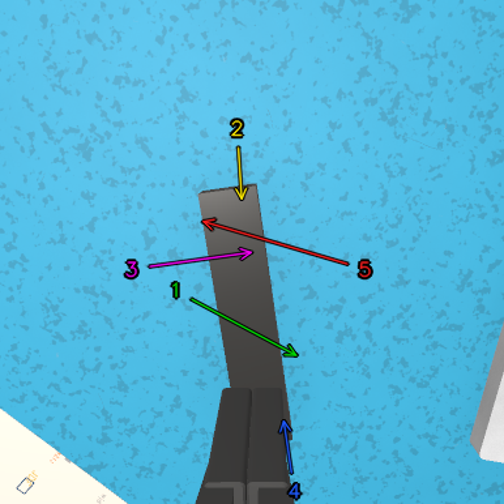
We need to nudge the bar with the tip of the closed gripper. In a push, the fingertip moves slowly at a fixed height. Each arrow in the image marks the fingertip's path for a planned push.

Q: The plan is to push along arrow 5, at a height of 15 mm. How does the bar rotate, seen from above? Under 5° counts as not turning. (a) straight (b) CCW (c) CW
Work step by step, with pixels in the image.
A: The push goes from [347, 263] to [203, 221].
In the image, it goes mostly left.
The center of mass is at [248, 317].
The push's line passes above the center of mass.
Pushing left, above the center of mass, turns it counterclockwise.
Answer: b
